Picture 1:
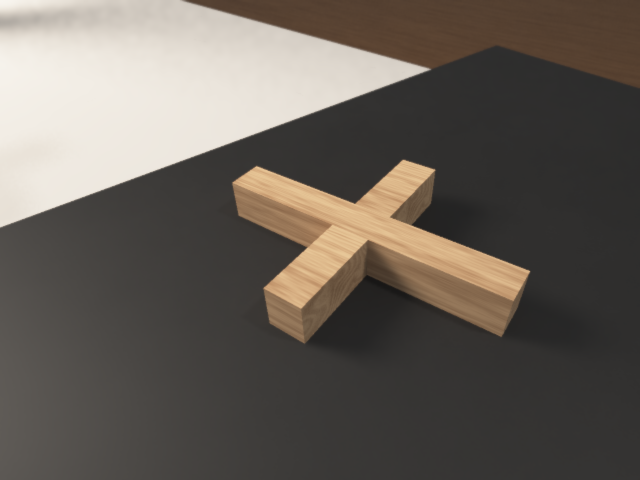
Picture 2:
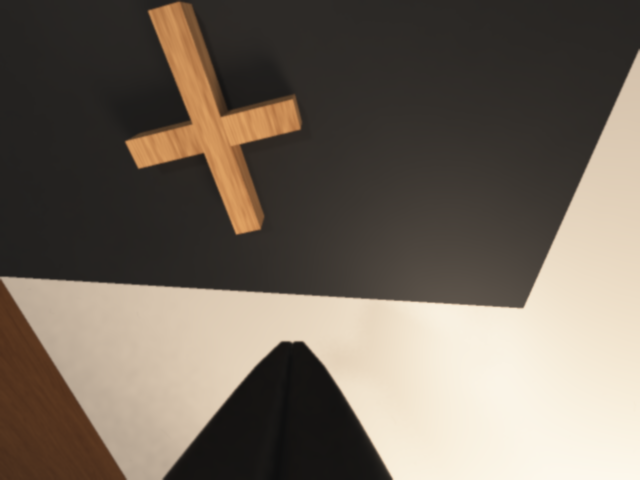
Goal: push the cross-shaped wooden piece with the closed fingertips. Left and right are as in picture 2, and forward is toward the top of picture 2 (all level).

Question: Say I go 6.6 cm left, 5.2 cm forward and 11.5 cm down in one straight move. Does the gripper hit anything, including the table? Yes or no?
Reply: Yes
